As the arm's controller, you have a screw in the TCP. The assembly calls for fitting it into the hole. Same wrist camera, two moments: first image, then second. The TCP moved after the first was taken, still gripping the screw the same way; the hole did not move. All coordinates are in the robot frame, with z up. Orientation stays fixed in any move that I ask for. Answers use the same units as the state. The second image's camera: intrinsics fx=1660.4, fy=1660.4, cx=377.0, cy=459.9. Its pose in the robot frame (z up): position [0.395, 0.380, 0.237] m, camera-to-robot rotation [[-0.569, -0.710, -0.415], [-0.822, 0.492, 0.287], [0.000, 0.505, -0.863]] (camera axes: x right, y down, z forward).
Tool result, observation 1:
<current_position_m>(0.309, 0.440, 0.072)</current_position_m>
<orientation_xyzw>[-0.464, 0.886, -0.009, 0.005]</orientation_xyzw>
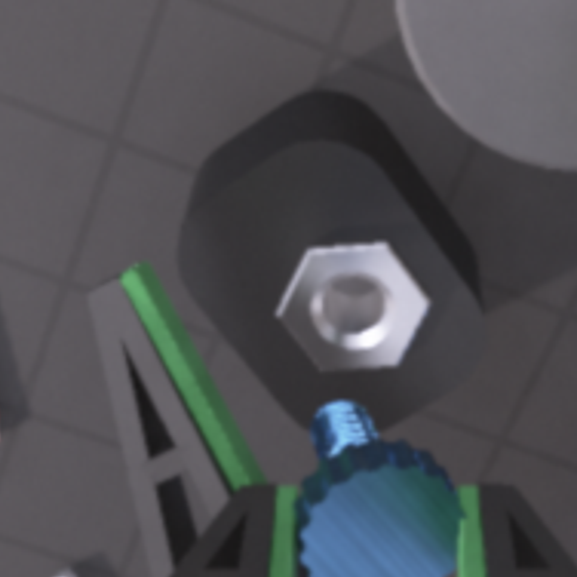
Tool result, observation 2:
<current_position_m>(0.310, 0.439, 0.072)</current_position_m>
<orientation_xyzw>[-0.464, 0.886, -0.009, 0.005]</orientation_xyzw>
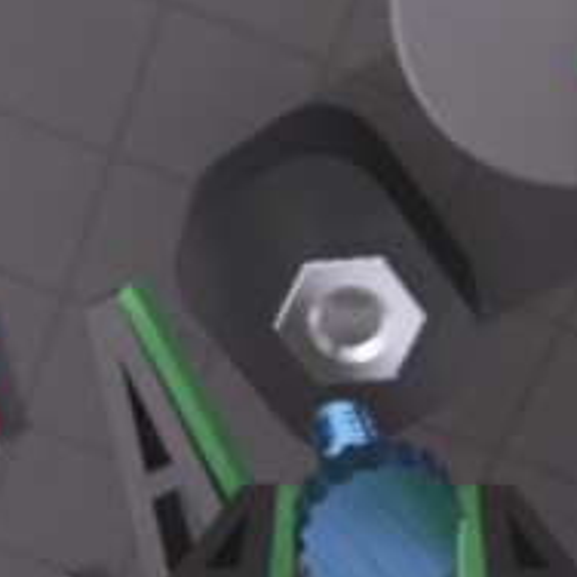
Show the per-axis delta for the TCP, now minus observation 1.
(0.001, -0.001, 0.000)
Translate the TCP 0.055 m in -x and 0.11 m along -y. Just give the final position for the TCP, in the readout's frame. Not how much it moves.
(0.255, 0.329, 0.072)
